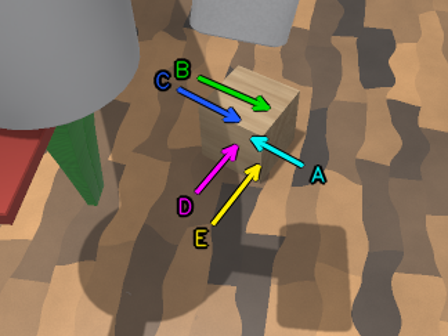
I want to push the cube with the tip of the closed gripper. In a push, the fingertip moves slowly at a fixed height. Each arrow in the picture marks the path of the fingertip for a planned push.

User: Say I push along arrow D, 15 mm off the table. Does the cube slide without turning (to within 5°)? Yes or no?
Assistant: Yes
